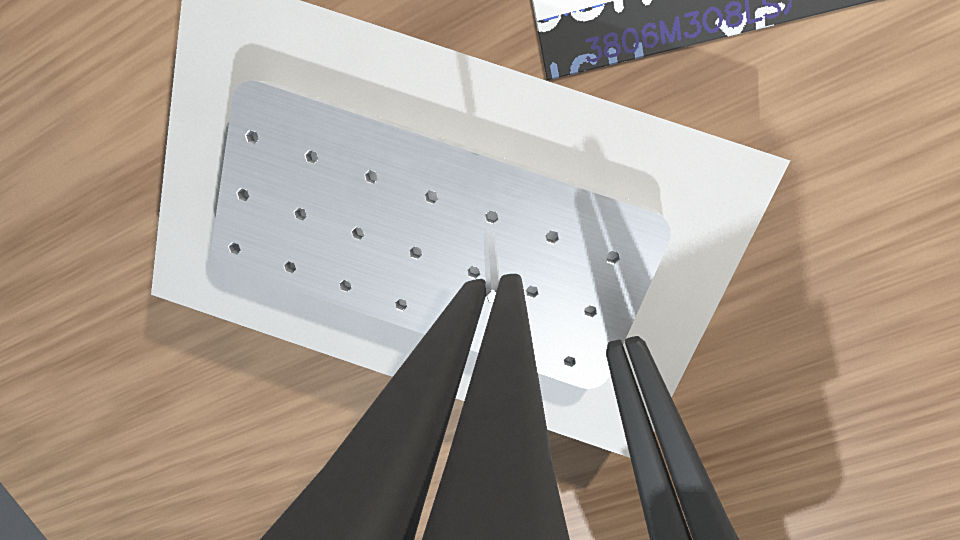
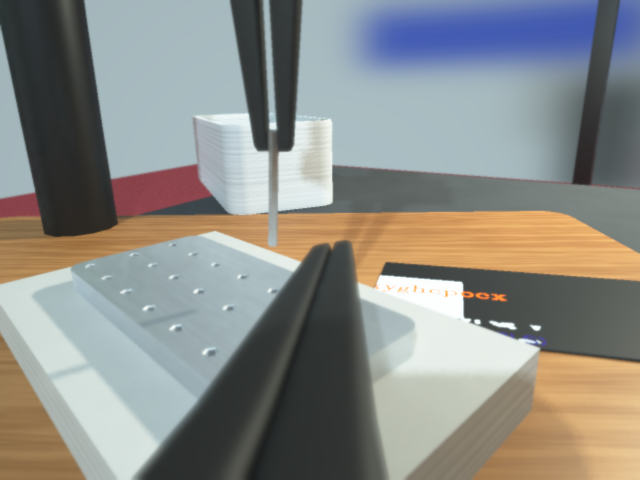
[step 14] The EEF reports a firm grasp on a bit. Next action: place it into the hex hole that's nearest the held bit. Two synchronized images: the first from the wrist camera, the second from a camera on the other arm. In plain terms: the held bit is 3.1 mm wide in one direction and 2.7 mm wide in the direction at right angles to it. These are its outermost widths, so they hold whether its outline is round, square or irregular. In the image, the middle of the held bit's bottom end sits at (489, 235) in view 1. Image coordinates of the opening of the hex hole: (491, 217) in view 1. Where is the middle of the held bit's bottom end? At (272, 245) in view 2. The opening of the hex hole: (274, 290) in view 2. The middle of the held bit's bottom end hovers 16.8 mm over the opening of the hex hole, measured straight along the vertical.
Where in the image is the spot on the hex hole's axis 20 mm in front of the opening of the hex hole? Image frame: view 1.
(483, 234)

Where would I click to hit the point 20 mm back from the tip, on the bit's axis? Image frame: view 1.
(491, 264)

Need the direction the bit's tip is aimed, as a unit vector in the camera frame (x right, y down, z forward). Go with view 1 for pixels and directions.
[-0.01, -0.38, 0.92]

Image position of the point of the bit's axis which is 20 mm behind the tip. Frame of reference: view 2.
(273, 186)

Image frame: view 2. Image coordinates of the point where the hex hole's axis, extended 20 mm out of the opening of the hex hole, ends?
(271, 234)

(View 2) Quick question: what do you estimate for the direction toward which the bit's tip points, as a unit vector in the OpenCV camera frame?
[-0.05, 0.90, 0.42]

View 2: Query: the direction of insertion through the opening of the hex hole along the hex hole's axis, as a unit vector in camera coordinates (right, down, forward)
[0.02, 0.95, 0.30]

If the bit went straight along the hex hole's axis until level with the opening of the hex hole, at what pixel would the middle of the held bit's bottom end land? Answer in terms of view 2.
(275, 292)

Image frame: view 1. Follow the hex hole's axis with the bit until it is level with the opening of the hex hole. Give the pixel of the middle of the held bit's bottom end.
(495, 220)

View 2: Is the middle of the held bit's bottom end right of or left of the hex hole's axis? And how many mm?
0.3 mm right

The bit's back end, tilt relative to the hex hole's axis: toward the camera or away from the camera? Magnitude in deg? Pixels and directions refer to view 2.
8° toward

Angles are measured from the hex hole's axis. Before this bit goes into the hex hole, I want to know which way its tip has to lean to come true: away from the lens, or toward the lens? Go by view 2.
Toward the lens

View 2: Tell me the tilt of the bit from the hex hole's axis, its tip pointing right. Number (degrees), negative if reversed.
-3

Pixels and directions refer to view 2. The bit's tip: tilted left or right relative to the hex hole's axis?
Left

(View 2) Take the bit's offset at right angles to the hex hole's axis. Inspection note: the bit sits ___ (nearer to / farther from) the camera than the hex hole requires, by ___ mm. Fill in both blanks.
Nearer to, 1.5 mm

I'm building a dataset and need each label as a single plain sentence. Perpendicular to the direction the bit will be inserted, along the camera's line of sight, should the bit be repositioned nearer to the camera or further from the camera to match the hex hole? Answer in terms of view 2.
It should be repositioned further from the camera.

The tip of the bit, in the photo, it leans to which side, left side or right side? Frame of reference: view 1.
left

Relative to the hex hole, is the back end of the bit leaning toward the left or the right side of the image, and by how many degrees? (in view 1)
Toward the right side, 8 degrees
